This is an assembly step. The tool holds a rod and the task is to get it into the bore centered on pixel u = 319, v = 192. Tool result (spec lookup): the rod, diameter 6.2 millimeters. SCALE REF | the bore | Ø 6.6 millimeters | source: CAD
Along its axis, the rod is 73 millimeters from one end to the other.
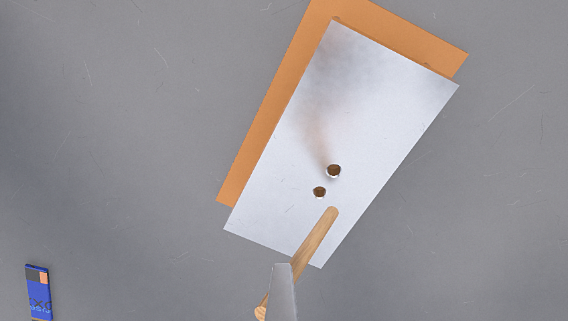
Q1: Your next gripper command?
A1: Swing the rod's back end 18° to the right and 11° away from the viewer, pivoting on its tip. Move the rod 6.1 mm to the left. Then slide it straight in.
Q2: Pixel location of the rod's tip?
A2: (332, 212)
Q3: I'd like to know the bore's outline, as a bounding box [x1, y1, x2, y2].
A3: [313, 187, 326, 198]
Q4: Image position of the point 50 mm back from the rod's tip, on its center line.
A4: (291, 272)
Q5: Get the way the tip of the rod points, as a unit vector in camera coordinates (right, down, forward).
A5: [0.40, -0.33, 0.86]
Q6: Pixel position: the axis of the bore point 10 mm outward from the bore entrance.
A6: (319, 204)
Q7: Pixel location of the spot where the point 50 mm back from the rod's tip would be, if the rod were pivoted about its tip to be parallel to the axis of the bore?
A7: (334, 298)
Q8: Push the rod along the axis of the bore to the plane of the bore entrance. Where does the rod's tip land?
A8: (331, 193)
